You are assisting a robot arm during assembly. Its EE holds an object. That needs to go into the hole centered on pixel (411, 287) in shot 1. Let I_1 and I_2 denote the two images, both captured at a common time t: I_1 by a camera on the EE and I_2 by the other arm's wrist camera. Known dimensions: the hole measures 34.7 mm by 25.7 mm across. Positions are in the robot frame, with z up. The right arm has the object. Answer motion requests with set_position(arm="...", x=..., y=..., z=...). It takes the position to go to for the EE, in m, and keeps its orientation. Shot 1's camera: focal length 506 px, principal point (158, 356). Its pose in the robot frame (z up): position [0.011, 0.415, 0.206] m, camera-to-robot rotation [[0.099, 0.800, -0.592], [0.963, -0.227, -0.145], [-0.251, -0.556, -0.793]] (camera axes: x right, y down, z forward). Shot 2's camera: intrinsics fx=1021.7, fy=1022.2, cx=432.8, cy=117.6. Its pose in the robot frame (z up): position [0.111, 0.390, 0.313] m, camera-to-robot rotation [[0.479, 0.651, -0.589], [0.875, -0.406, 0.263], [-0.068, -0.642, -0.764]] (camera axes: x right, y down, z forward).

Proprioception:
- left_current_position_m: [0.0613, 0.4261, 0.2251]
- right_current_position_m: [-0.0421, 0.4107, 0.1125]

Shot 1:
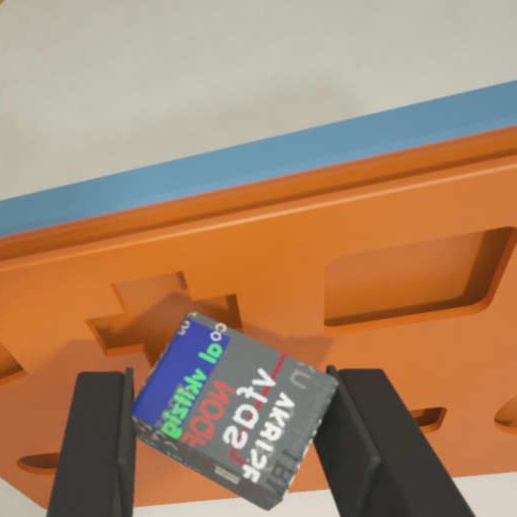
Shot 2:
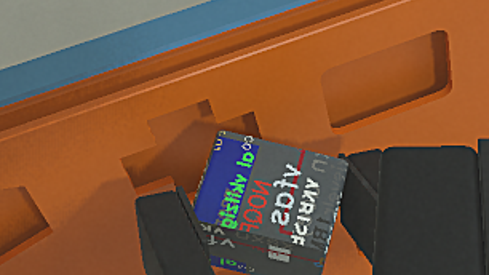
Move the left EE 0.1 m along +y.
set_position(arm="left", x=0.0613, y=0.5261, z=0.2251)
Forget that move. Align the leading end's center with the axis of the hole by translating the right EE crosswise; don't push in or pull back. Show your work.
Now at [-0.0421, 0.4107, 0.1125]
Move by [0.0032, 0.0335, 0.0041]
x: -0.0421 + 0.0032 = -0.0389
y: 0.4107 + 0.0335 = 0.4442
z: 0.1125 + 0.0041 = 0.1166
Answer: set_position(arm="right", x=-0.0389, y=0.4442, z=0.1166)
